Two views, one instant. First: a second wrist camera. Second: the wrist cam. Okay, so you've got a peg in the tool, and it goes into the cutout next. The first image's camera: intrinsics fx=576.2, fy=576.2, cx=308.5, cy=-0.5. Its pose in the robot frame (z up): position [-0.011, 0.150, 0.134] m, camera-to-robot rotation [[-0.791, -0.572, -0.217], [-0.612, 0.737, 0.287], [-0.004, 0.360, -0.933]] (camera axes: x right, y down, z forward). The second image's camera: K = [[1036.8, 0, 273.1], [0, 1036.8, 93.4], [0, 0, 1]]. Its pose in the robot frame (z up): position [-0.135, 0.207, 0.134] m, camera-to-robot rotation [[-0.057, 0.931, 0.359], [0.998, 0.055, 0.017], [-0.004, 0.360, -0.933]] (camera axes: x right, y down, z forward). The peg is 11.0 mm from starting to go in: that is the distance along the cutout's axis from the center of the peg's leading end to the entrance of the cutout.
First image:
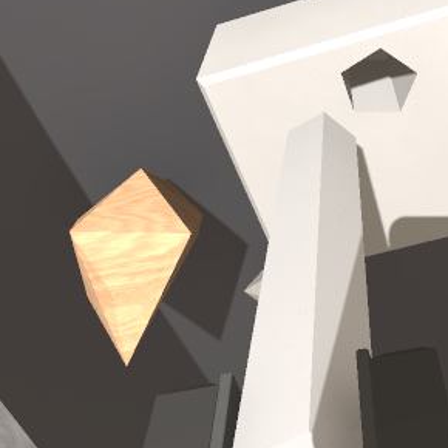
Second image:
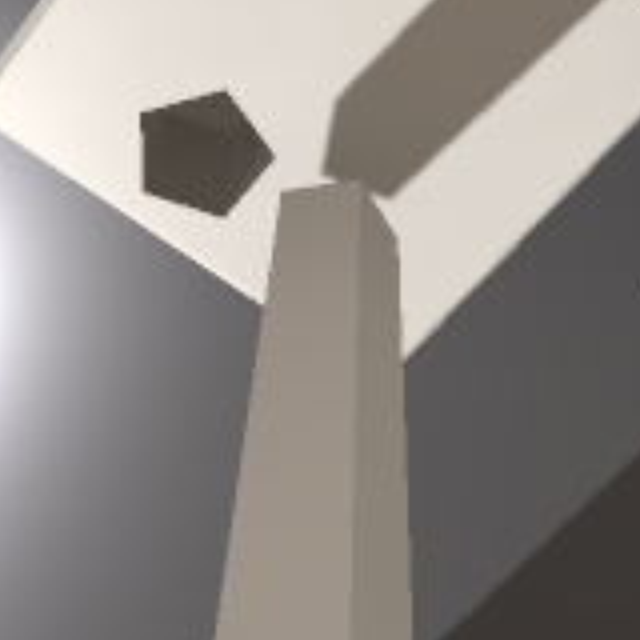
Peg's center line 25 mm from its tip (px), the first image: (318, 200)

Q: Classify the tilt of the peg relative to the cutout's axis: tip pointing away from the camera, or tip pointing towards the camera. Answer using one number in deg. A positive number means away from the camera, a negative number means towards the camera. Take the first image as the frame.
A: 8
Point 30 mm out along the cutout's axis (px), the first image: (393, 151)

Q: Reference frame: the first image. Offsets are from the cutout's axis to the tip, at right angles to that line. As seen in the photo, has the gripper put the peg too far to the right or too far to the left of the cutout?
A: It has put it too far to the left.
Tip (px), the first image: (321, 144)
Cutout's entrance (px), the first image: (378, 84)
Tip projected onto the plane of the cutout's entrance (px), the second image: (327, 194)
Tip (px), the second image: (331, 230)
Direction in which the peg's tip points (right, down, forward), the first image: [0.05, -0.24, 0.97]

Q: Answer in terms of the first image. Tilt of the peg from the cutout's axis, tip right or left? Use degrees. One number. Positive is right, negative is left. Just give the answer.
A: 1

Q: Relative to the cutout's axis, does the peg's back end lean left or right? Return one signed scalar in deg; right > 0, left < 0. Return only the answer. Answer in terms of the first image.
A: -1

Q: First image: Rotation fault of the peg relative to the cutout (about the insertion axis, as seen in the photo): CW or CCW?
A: CW

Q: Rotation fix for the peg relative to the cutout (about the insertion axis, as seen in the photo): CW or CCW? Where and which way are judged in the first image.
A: CCW
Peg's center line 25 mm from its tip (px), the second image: (323, 354)
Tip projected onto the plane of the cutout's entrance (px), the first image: (320, 120)
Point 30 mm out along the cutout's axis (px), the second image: (184, 261)

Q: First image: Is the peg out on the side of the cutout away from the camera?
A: Yes
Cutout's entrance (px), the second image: (201, 154)
